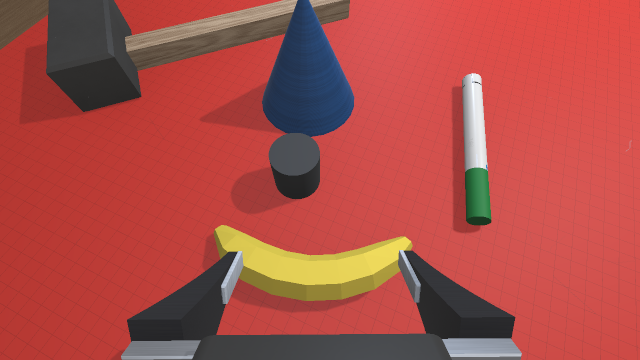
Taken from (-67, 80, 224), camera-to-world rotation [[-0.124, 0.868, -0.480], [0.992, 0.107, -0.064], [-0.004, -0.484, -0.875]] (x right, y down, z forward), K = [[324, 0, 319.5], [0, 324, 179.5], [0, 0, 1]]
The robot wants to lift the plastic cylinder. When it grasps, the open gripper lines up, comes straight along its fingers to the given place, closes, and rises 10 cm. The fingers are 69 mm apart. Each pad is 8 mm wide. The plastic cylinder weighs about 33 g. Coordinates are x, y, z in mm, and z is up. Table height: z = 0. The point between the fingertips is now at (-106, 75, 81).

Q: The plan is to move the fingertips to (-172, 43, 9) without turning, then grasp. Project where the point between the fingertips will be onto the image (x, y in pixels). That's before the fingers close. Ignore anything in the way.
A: (289, 191)

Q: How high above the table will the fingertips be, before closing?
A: 9 mm

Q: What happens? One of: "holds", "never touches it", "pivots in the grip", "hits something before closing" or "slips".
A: slips
